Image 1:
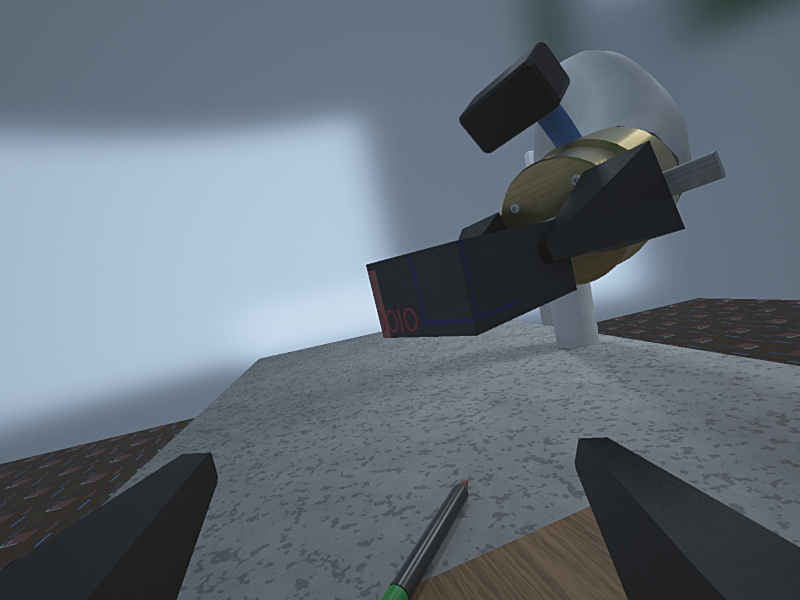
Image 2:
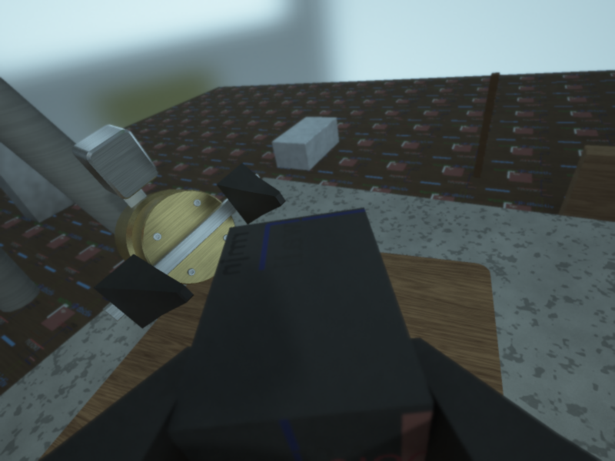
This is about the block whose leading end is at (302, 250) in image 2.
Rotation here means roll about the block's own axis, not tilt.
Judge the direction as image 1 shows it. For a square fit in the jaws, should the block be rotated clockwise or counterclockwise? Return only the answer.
Counterclockwise
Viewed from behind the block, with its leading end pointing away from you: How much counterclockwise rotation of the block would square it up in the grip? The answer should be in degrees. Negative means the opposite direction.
-7
